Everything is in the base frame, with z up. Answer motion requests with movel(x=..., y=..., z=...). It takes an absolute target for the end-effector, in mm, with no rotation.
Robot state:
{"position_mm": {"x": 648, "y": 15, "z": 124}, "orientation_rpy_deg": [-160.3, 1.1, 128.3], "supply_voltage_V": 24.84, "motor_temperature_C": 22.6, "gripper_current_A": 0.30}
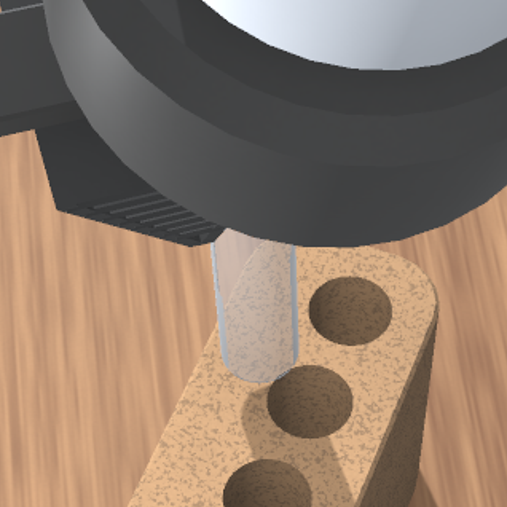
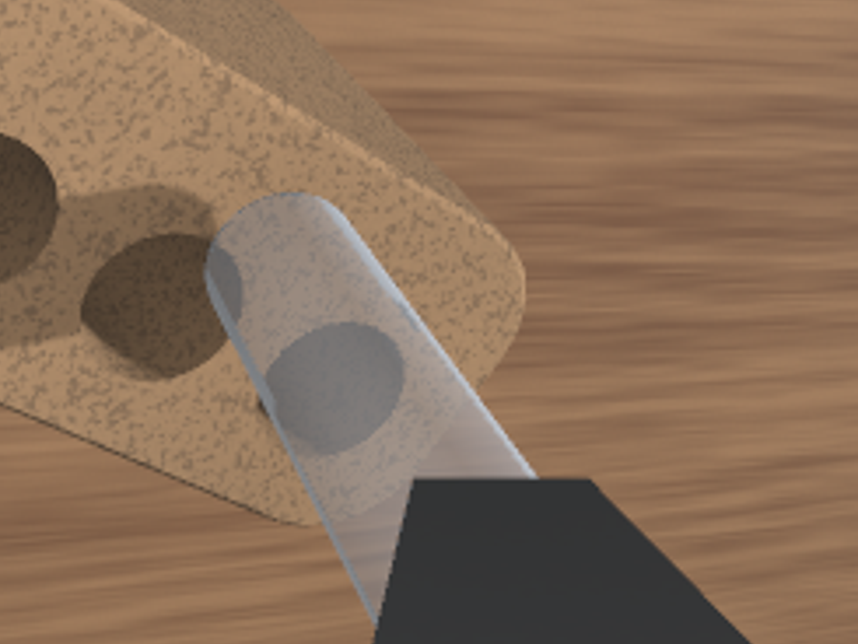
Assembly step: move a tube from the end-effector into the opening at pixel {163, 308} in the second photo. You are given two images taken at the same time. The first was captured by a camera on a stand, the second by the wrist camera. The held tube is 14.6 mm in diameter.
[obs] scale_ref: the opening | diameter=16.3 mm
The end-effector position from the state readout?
{"x": 648, "y": 15, "z": 124}
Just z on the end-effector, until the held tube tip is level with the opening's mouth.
movel(x=648, y=15, z=118)
